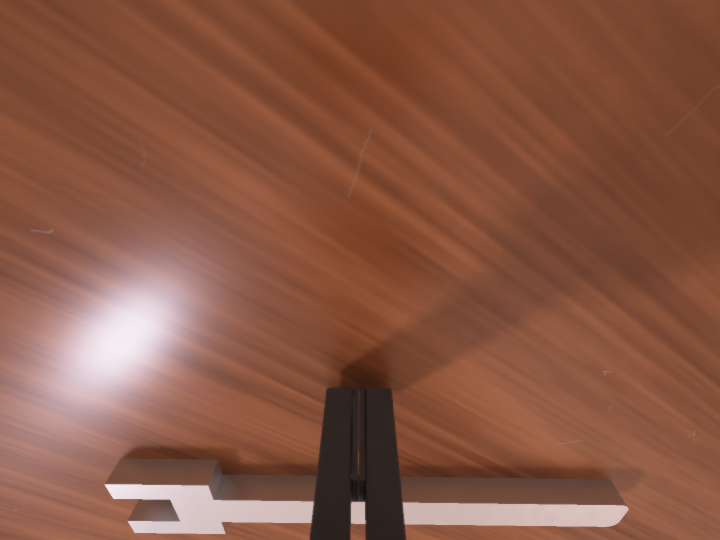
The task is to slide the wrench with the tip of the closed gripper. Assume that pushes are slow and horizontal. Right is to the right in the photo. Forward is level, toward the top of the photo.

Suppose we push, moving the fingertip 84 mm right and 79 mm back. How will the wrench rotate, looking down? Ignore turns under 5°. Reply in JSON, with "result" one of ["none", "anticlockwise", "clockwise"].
{"result": "clockwise"}
